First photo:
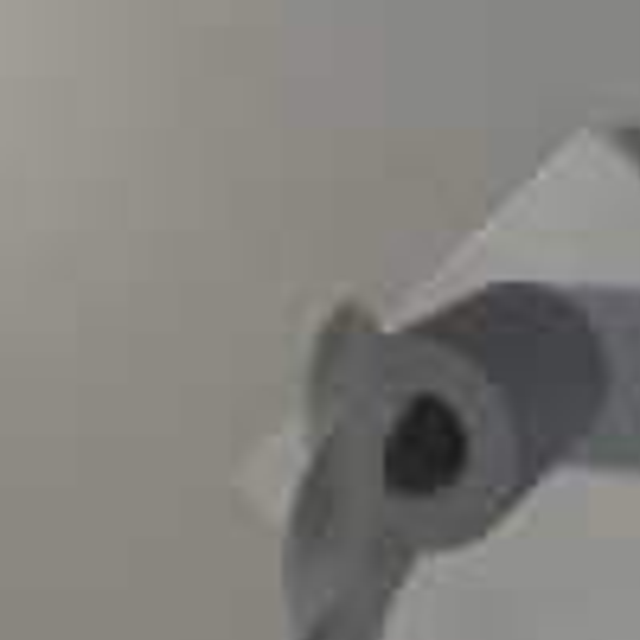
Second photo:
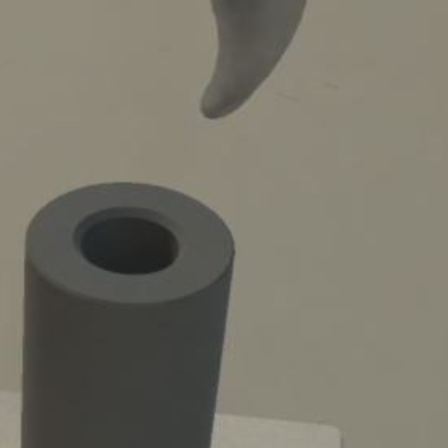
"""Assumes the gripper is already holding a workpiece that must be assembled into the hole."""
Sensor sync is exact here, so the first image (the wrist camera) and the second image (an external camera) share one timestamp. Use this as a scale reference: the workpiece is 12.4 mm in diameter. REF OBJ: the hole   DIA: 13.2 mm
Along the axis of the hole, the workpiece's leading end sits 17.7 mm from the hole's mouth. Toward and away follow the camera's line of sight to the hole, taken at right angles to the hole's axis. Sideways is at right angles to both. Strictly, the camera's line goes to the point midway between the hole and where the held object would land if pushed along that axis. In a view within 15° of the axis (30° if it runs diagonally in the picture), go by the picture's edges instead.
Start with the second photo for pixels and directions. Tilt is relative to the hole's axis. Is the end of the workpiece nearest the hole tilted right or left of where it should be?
left
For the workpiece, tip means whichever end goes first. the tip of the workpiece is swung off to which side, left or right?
left
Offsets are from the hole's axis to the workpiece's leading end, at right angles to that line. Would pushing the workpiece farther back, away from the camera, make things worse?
Yes
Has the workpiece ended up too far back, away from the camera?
Yes
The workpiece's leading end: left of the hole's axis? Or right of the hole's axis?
Right
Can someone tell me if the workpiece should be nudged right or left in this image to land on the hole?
It should be nudged left.
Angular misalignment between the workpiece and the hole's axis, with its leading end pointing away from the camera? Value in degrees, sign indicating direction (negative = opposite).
24
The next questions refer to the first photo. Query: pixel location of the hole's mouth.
(416, 445)
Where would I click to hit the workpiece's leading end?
(362, 346)
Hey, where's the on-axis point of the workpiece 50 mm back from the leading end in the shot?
(348, 599)
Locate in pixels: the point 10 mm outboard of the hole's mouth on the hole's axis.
(387, 466)
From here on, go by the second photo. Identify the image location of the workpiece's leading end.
(232, 86)
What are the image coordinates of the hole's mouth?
(130, 239)
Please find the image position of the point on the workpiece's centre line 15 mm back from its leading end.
(249, 15)
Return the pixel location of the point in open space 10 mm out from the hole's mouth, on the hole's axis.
(134, 176)
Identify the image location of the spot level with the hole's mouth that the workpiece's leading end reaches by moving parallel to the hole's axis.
(219, 198)
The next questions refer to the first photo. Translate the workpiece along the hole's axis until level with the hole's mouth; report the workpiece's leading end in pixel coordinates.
(414, 319)
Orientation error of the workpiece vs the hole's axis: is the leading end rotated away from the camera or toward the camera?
Away
